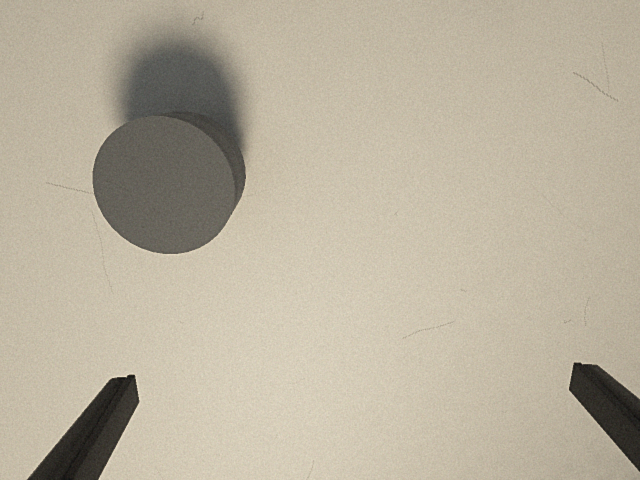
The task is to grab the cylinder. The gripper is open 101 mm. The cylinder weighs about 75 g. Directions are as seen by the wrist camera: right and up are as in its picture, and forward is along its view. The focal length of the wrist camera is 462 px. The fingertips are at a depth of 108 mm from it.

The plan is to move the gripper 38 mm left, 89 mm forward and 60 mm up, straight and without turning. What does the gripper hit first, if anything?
The cylinder

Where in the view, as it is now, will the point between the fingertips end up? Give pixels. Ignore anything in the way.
(250, 176)

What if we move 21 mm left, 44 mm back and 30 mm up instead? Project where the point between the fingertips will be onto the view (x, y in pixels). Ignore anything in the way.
(230, 263)

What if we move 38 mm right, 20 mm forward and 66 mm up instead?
(485, 122)

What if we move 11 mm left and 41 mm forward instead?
(311, 342)

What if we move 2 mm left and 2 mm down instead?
(347, 391)

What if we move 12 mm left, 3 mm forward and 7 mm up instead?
(306, 349)

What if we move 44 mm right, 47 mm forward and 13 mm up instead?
(476, 300)

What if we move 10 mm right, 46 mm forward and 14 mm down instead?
(374, 380)
